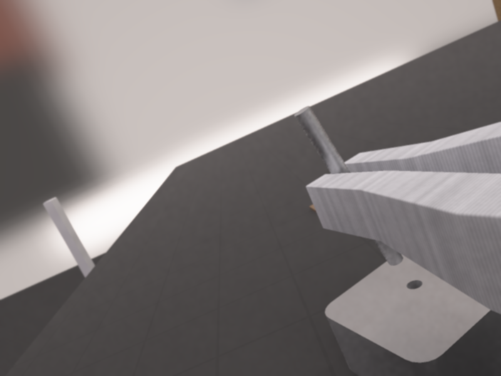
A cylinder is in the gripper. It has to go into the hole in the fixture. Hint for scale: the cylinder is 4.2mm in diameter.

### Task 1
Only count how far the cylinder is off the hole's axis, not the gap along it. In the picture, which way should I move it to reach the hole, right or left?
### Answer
right
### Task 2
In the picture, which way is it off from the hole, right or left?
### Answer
left
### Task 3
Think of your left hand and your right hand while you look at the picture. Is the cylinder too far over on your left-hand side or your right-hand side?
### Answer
It's too far over on the left-hand side.
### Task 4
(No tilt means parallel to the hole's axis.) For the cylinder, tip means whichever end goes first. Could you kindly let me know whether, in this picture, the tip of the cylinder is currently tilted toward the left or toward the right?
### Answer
The tip is tilted toward the right.
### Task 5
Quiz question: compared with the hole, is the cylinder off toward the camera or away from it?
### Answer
Toward it
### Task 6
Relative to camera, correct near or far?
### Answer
Far
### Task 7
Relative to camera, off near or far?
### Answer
Near
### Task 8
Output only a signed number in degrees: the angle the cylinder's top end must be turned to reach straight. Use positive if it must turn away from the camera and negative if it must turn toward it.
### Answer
8
